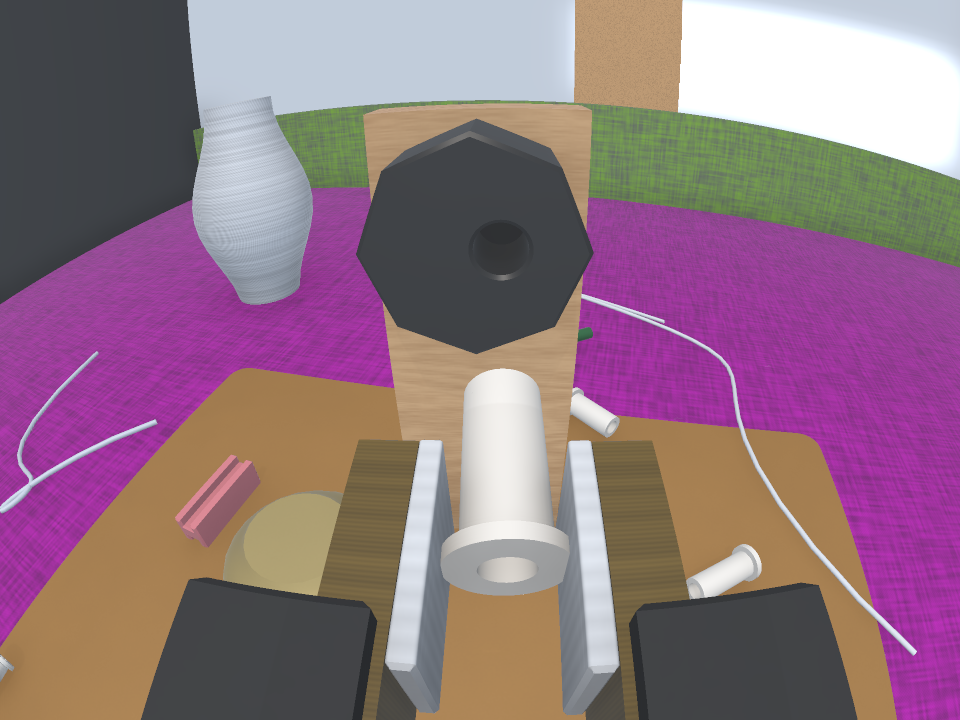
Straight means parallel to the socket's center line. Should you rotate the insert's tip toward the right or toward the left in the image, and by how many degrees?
Toward the right, 2°
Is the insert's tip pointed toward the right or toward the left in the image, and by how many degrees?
Toward the left, 2°
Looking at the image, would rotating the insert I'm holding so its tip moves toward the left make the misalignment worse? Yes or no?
Yes
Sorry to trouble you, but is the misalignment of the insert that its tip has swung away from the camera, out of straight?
No
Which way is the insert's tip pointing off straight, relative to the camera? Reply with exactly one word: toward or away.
toward
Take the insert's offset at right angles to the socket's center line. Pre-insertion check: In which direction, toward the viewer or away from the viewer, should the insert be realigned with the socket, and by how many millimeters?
Toward the viewer, 7.5 mm
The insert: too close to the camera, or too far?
Too far
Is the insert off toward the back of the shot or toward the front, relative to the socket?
Toward the back
